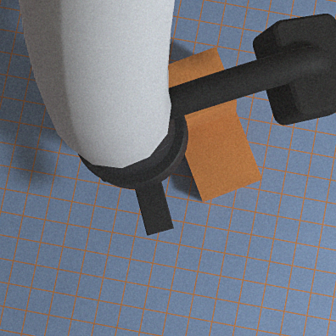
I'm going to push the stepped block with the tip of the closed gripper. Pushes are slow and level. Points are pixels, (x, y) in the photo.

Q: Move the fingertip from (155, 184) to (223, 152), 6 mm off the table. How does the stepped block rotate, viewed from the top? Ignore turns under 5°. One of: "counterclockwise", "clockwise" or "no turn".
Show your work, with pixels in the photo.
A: In the photo, it goes mostly right.
The center of mass is at (203, 113). Projected to the push's height, it's at (204, 117).
The push's line passes below the center of mass.
Pushing right, below the center of mass, turns it counterclockwise.
Answer: counterclockwise
